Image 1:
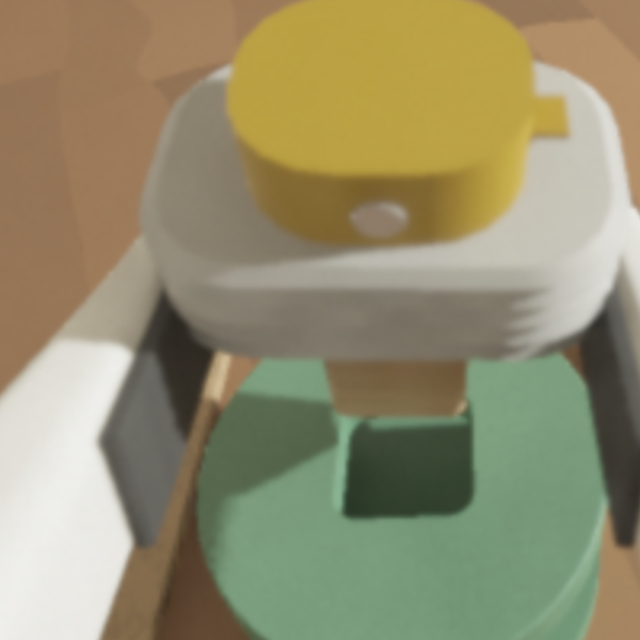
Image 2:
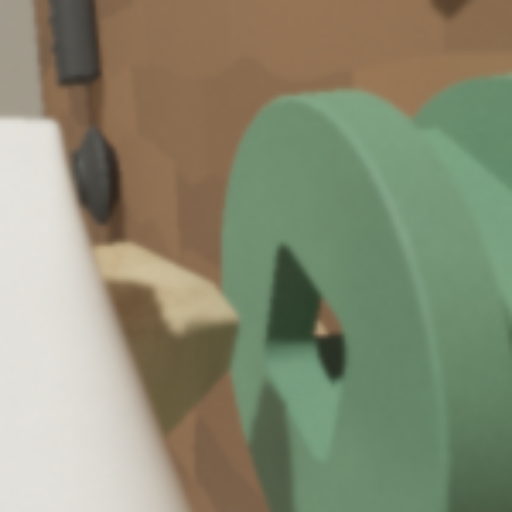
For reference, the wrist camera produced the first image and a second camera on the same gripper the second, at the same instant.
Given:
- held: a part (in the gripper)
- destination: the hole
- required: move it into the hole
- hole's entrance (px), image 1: (405, 451)
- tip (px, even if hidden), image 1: (402, 386)
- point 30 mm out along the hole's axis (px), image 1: (379, 320)
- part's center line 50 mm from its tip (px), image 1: (388, 160)
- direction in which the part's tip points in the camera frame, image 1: [-0.01, 0.66, 0.75]
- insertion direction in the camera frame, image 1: [0.07, 0.76, 0.64]
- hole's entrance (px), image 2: (300, 350)
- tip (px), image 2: (219, 326)
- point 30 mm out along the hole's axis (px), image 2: (42, 382)
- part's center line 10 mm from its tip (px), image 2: (141, 338)
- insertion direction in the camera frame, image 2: [0.99, -0.11, 0.08]
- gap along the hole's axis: 7.9 mm
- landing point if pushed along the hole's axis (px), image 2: (283, 318)
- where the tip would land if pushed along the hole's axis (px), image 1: (408, 417)
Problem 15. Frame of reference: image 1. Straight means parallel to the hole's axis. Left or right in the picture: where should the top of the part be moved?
Left
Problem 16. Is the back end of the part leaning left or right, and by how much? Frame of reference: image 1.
Right, 3°
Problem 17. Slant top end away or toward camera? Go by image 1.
away
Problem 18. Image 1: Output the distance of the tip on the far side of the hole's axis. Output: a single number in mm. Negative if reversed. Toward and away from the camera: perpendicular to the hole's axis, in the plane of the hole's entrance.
5.4
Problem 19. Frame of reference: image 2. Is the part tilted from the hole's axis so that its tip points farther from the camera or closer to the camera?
farther
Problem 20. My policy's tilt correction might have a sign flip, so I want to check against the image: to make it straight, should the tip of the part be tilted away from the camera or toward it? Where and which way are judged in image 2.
The tip should be tilted toward the camera.
